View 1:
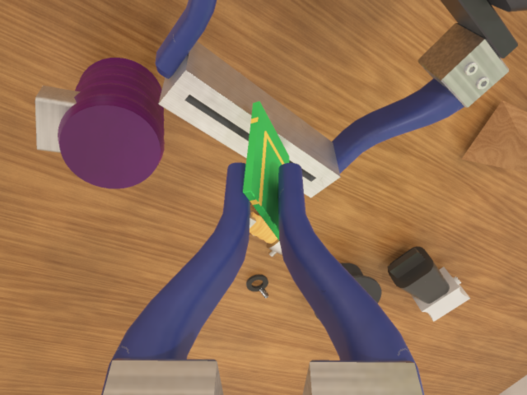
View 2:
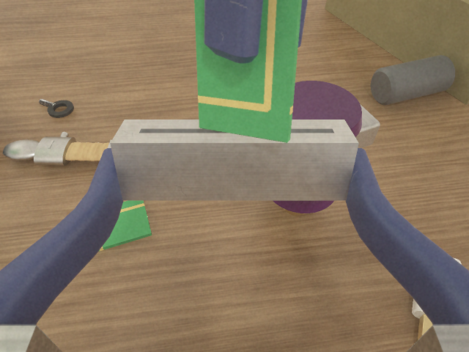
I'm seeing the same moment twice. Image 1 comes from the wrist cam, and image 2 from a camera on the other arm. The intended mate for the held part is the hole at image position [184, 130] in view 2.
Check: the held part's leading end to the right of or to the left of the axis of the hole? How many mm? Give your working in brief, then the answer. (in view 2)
Leading end at (242, 134), hole at (184, 130)
Gap along the axis ≈ 3.4 mm
Pushed straight in, it lands at (242, 146)
Its miss has a component of 57.4 px to the right
Scale that way ≈ 3.77 px/mm
Offset = 57.4 / 3.77 = 15.2 mm
=> 15.2 mm right
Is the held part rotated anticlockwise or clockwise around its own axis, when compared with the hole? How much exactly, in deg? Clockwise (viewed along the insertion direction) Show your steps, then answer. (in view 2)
Across its leading end, its midline runs from (201, 127) to (288, 141)
Matched to the hole, that would run from (194, 133) to (290, 134)
So it's rolled about 26° clockwise
=> 26° clockwise
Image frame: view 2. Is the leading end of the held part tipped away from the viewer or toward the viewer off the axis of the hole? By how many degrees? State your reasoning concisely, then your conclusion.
If it were straight, the held part would be seen about 63° from end-on
It's seen about 70° from end-on
Its tail end leans 70 - 63 = 7° away from the viewer, so its leading end points toward the viewer
=> 7° toward
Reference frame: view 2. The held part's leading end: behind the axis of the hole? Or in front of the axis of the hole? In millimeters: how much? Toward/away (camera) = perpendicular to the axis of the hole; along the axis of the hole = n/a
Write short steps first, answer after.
View 2: leading end at (242, 134), hole at (184, 130)
View 1: leading end at (272, 131), hole at (289, 163)
Let g be the gap along the axis, d the offset away from view 2's camera, and s the offset to the right in view 2
s ≈ 15.2 mm
In view 2 it looks -1.8 mm out along the axis: 0.9 g + 0.44 d - 0.04 s = -1.8
In view 1 it looks -4.0 mm across the axis (right is positive): -0.7 d - 0.71 s = -4.0
Solving: g = 3.4 mm, d = -9.7 mm
=> 9.7 mm in front
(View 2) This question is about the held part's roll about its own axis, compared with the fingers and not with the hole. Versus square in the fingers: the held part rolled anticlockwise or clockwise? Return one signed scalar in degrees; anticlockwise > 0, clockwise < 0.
23
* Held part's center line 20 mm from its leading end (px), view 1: (269, 182)
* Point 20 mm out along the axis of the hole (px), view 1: (293, 208)
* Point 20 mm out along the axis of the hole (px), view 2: (178, 57)
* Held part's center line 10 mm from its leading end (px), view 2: (243, 94)
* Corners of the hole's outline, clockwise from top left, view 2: (141, 128), (229, 128), (228, 133), (138, 133)
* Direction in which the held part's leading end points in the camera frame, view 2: [-0.01, 0.89, 0.45]
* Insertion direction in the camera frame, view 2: [0.00, 0.83, 0.56]
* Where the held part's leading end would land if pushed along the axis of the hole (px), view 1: (271, 124)
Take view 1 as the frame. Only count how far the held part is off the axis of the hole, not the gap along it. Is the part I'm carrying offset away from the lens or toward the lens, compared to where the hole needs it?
It's offset toward the lens.
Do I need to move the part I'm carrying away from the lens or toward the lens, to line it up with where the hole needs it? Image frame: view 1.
I need to move it away from the lens.
